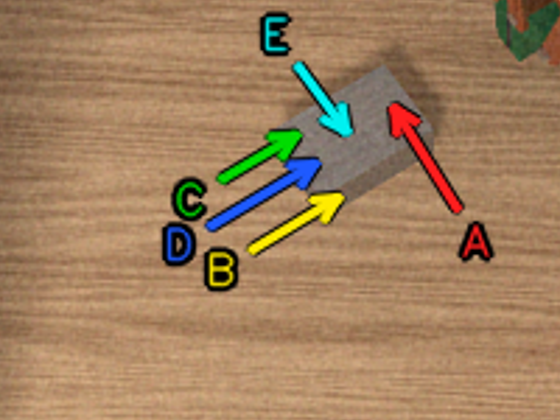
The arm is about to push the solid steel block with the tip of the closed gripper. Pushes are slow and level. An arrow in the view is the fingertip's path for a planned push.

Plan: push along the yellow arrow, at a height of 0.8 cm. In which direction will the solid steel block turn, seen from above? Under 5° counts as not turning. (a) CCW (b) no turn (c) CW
a
